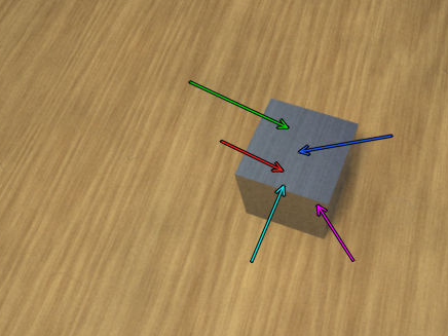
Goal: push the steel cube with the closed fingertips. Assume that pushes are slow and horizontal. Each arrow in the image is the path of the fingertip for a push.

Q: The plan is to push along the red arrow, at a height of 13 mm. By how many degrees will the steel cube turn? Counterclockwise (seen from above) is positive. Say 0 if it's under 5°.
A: 0
